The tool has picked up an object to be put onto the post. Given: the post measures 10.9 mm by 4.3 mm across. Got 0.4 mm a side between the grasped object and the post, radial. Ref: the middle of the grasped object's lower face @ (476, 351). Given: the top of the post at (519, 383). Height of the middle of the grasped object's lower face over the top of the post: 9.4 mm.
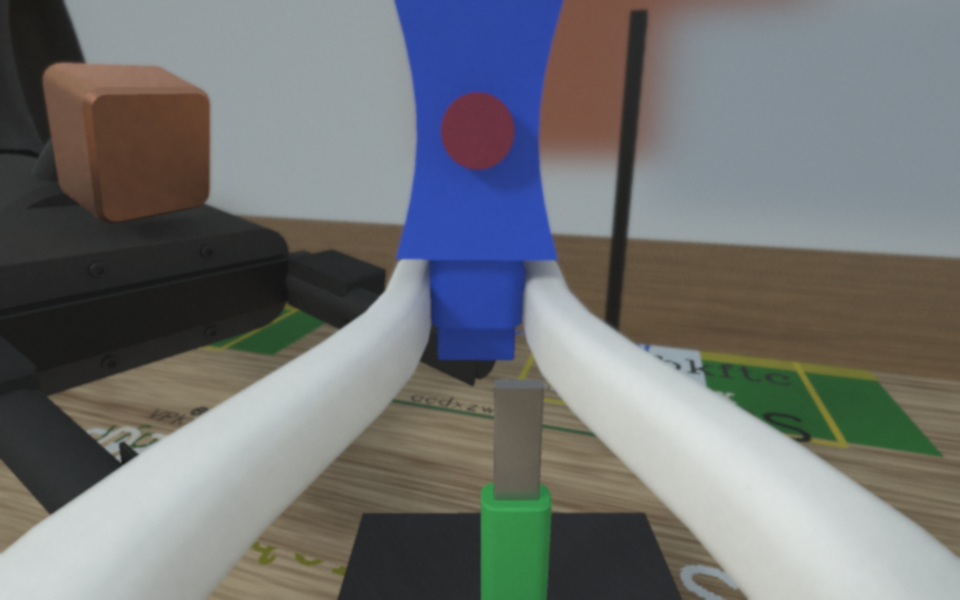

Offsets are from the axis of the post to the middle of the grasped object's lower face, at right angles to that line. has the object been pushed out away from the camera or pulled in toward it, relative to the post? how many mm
pulled in toward the camera, 3.8 mm

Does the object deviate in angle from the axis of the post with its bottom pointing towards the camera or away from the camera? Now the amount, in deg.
0.0°

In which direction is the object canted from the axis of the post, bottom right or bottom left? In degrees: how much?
Left, 0.5°

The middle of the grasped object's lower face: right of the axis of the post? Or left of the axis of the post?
Left

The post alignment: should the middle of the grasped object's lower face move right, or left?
Right

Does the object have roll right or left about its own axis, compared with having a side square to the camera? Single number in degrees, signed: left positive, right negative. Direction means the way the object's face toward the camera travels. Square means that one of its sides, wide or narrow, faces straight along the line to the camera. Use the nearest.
0.0

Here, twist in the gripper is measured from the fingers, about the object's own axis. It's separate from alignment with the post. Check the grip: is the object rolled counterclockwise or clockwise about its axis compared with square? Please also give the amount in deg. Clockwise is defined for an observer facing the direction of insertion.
0.0°

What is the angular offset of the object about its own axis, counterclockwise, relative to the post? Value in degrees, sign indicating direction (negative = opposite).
0.0
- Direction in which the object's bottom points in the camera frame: [-0.01, 0.95, 0.32]
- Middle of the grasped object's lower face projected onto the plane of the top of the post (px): (476, 391)
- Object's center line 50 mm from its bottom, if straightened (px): (475, 97)
